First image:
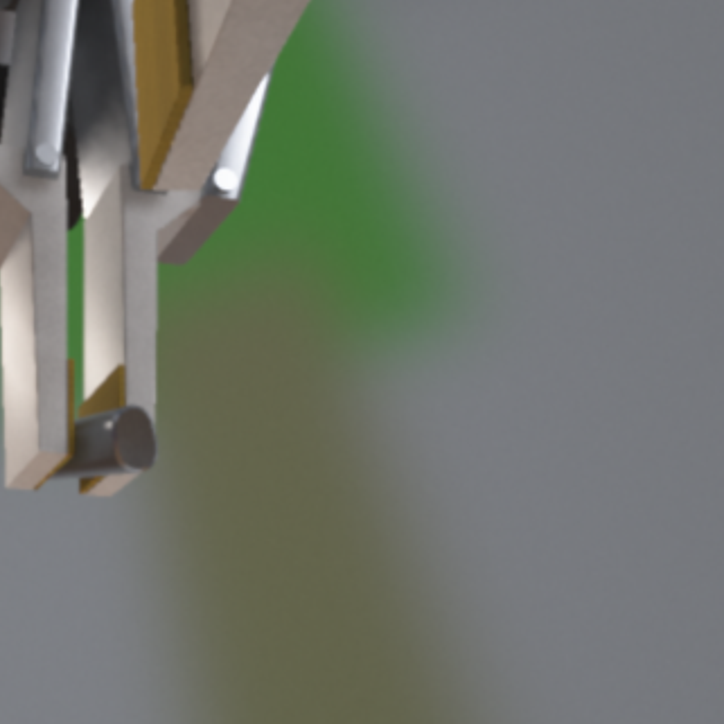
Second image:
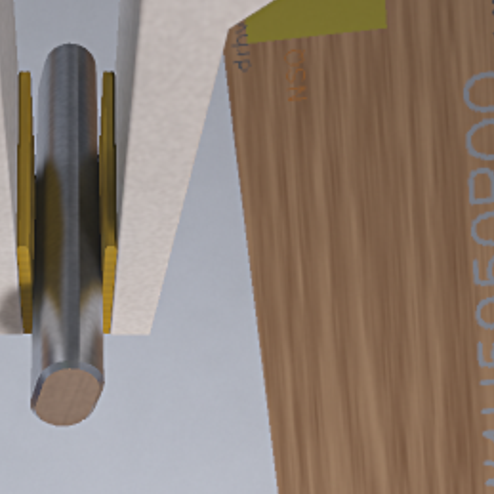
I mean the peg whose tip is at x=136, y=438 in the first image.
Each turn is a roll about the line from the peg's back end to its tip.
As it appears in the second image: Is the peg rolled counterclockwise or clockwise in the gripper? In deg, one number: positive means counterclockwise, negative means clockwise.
-15

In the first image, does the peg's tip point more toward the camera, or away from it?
toward

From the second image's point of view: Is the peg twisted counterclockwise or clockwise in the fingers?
clockwise

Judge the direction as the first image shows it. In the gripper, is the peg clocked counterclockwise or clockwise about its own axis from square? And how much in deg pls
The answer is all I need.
counterclockwise, 15°
